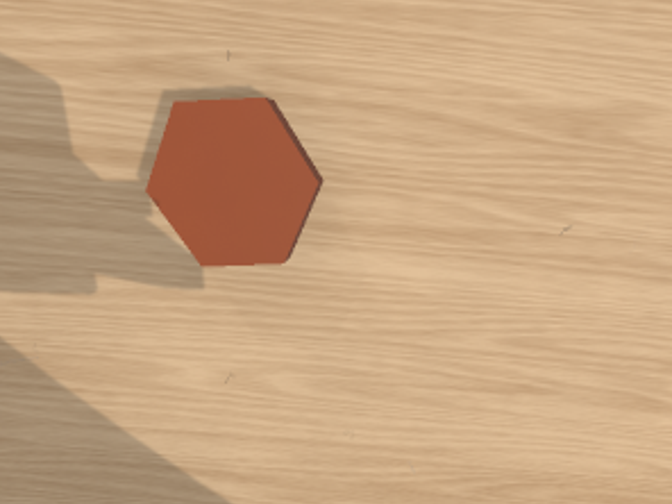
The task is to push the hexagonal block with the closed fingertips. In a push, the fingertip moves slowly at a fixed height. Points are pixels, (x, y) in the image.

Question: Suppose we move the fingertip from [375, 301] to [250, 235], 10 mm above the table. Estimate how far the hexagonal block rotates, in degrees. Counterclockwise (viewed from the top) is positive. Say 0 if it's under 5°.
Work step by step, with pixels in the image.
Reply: In the image, it goes mostly left.
The center of mass is at [237, 185].
The push's line passes below the center of mass.
Pushing left, below the center of mass, turns it clockwise.
Answer: -21
